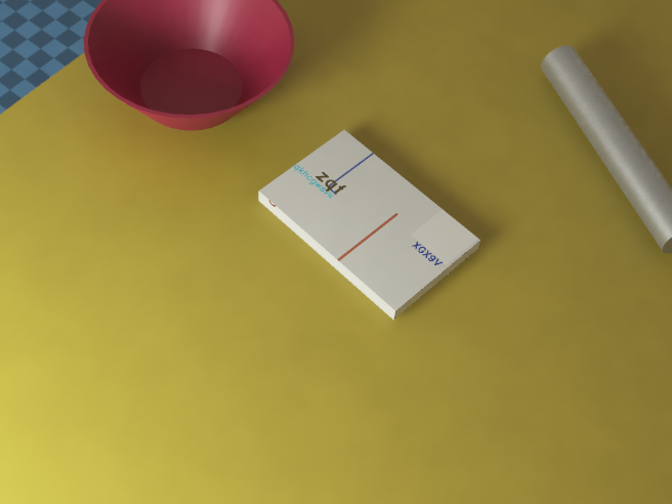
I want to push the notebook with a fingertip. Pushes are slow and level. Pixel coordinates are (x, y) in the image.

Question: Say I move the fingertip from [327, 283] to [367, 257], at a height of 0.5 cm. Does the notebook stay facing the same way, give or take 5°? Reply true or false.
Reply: false
